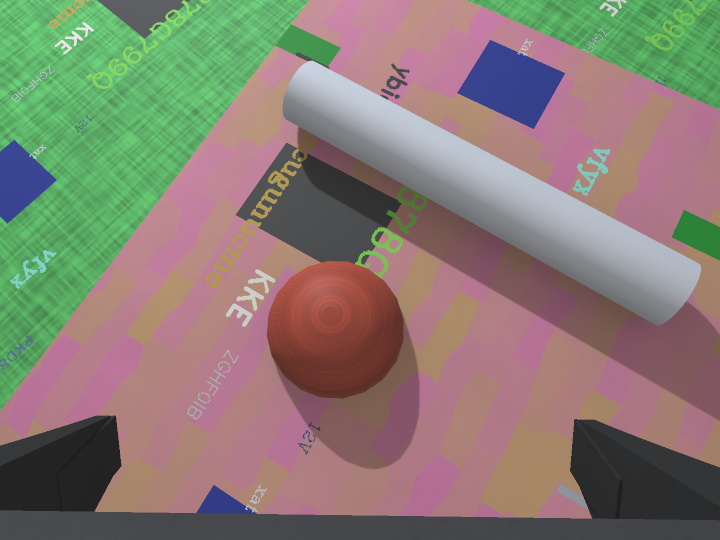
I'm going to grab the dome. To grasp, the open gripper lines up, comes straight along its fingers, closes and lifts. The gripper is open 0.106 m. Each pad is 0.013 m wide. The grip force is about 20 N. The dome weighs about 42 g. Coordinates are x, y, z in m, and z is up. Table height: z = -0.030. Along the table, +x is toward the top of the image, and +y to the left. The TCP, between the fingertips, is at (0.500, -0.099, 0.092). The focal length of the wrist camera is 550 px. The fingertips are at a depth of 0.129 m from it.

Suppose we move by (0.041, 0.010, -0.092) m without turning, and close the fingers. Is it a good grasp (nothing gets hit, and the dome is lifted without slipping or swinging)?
No.

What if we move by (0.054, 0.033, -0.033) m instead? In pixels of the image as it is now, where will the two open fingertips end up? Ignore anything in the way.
(84, 267) and (411, 267)

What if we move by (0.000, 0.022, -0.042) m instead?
(108, 441) and (451, 445)
